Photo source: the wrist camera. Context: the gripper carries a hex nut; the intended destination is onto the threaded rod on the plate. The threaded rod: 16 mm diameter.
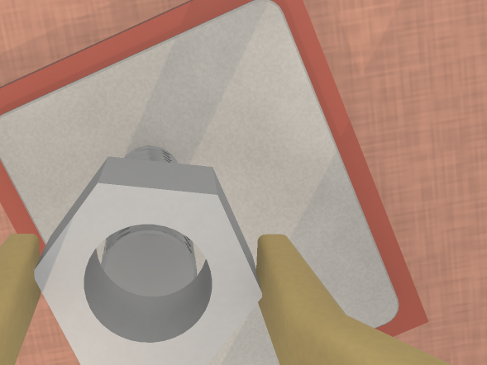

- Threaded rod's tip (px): [148, 275]
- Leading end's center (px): [152, 245]
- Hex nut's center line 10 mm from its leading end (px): [149, 273]
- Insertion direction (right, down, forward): [-0.04, -0.24, 0.97]
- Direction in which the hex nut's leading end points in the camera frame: [0.00, -0.24, 0.97]
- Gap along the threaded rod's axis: 9.1 mm
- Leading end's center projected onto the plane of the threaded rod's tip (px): [151, 224]
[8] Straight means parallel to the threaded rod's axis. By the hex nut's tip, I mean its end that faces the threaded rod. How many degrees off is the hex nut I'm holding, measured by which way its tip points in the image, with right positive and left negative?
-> 2.2°
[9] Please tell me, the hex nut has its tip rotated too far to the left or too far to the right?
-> Too far to the right.
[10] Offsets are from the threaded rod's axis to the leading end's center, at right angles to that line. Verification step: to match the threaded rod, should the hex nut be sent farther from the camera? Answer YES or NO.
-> YES
